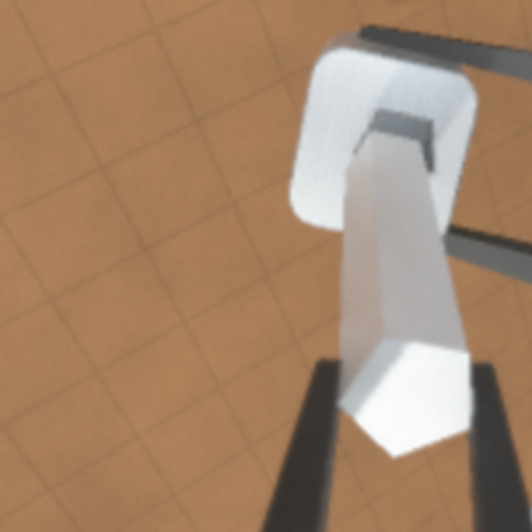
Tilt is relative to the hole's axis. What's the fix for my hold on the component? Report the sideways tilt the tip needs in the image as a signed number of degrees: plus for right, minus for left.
2°

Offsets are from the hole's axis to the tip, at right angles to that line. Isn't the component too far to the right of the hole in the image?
No

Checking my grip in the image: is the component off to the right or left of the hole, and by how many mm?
Left, 2.3 mm

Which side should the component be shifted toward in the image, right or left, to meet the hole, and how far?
Right, 2.3 mm

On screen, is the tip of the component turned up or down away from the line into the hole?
up

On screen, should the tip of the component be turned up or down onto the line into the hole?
down
